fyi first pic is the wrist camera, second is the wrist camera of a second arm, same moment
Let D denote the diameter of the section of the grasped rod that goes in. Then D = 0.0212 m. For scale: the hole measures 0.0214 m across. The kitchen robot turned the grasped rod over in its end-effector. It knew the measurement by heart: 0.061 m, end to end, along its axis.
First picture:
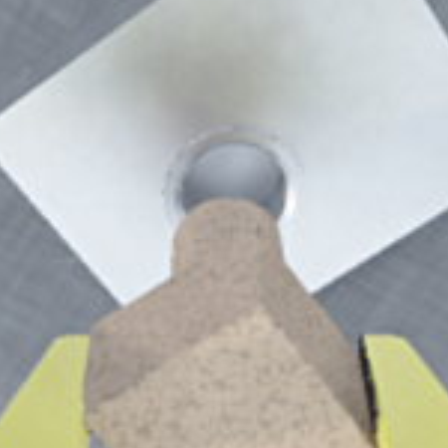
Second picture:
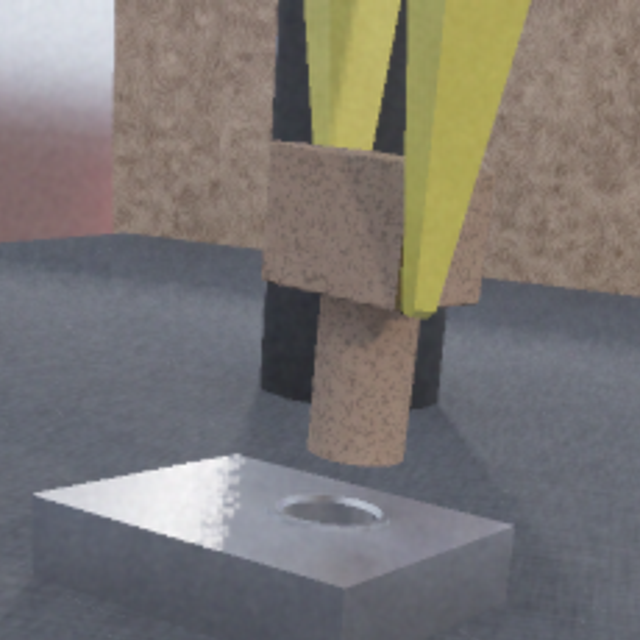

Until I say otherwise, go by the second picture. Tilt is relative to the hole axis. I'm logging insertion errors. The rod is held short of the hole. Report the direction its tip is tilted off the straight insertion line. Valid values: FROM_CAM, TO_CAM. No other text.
FROM_CAM

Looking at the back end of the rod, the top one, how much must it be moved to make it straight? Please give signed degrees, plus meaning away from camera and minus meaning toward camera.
+2°

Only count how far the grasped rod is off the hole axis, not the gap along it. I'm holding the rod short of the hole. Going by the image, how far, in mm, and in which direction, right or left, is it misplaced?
4.9 mm, right

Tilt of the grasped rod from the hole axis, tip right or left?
Left

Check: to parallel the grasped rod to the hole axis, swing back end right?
No
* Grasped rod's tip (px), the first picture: [227, 248]
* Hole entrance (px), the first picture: [235, 197]
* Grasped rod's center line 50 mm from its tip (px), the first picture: [231, 398]
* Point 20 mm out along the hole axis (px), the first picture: [241, 243]
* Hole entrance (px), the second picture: [329, 508]
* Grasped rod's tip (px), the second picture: [355, 452]
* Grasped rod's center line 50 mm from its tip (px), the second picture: [380, 214]
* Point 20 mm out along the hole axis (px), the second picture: [335, 420]
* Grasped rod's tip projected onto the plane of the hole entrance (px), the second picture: [351, 511]
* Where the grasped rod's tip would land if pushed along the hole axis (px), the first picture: [223, 218]

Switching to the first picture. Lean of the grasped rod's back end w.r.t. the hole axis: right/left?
Left

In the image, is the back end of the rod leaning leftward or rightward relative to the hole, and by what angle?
Leftward, 2°

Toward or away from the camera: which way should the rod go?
Toward the camera

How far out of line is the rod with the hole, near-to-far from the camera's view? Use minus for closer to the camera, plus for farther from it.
+4.1 mm
